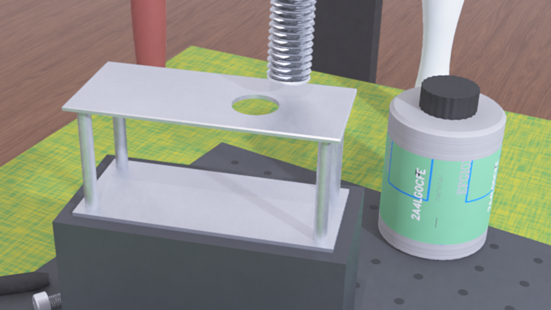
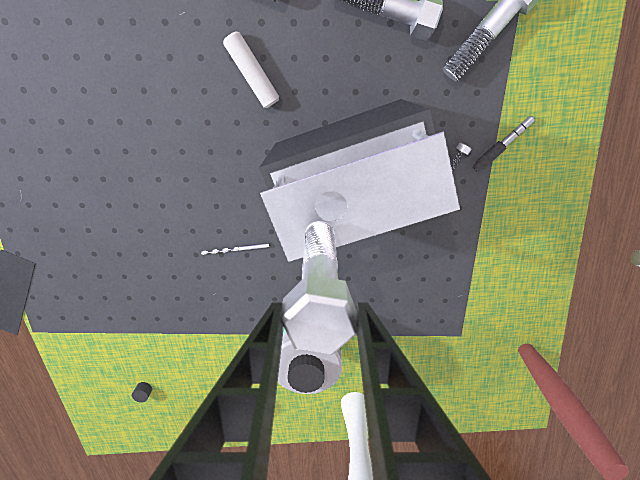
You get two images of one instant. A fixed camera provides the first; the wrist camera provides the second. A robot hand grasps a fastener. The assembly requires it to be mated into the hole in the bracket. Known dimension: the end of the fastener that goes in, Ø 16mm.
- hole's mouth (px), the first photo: [255, 104]
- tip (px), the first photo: [288, 78]
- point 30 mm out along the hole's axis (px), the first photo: [256, 23]
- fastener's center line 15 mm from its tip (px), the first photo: [290, 38]
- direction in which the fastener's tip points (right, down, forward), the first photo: [-0.05, 0.90, 0.42]
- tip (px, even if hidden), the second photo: [320, 234]
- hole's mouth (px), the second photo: [331, 206]
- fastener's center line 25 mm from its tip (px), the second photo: [320, 257]
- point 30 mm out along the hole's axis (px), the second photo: [332, 227]
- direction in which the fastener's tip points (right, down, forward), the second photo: [0.00, -0.45, 0.89]
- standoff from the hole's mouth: 7 mm
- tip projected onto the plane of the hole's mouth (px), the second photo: [320, 229]
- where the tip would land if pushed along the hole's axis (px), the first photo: [287, 95]
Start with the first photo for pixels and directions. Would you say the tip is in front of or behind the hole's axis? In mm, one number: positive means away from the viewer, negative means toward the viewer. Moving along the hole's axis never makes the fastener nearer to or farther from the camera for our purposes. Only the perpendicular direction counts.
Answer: 8
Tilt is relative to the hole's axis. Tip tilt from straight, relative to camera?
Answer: 3° toward the camera.
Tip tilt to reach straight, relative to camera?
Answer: 3° away from the camera.
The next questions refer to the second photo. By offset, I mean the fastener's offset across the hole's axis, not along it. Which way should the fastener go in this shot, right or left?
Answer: It should go right.
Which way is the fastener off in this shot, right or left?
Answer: It's off to the left.
